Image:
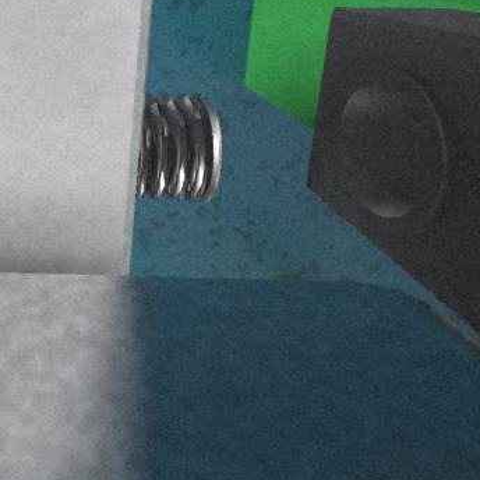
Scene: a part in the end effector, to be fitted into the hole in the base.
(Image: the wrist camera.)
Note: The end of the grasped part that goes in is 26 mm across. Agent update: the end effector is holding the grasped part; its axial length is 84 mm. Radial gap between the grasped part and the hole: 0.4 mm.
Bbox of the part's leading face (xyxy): [187, 98, 223, 198]
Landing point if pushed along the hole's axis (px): [323, 148]
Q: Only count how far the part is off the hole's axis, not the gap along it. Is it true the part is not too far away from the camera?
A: No
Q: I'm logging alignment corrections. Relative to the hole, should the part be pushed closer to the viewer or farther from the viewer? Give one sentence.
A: It should be pushed closer to the viewer.
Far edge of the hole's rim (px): [338, 148]
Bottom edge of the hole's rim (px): [384, 216]
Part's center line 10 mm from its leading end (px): [161, 146]
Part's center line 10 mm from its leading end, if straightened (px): [161, 147]
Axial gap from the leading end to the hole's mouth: 28.5 mm
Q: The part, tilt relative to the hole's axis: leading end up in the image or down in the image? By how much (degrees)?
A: Down, 1°
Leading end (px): [203, 147]
